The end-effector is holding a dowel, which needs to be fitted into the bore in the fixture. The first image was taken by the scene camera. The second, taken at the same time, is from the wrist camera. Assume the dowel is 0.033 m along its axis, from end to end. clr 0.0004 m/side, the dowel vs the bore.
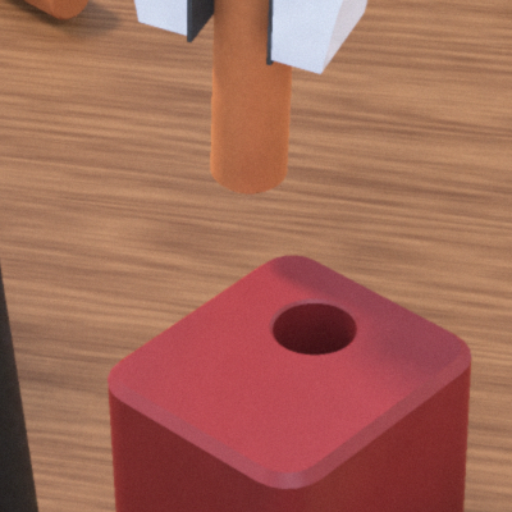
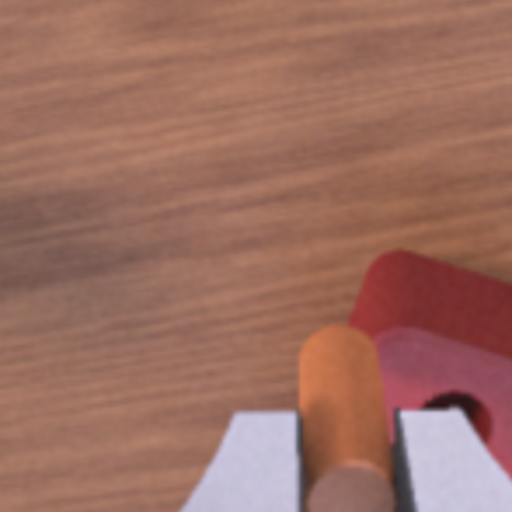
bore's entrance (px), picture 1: [314, 326]
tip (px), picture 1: [248, 171]
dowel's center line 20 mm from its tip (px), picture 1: [253, 41]
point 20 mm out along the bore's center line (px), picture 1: [314, 193]
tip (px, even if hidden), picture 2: [338, 359]
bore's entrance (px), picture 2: [452, 428]
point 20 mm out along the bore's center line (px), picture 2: [460, 502]
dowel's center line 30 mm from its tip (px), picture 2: [350, 488]
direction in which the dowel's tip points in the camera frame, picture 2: [-0.01, -0.36, 0.93]
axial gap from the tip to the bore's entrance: 10 mm
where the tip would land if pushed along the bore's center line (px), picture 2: [340, 329]
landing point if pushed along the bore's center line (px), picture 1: [249, 235]
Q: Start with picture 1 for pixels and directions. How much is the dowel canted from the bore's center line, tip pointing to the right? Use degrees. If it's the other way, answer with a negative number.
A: -2.4
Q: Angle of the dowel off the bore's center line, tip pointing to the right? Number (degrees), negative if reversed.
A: -2.4
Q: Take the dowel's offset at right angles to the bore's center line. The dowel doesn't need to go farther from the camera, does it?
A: No, it doesn't.
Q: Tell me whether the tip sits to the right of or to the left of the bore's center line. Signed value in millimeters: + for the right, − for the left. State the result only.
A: -8
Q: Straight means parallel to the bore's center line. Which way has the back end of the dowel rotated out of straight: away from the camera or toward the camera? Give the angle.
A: Toward the camera, 4.1°
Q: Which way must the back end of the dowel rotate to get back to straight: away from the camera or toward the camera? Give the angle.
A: Away from the camera, 4.1°
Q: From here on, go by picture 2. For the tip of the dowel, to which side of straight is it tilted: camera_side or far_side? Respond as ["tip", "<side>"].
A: ["tip", "camera_side"]
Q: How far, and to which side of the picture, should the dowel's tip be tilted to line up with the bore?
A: 3.7° to the right
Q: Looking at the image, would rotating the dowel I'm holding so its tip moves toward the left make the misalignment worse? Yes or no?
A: Yes
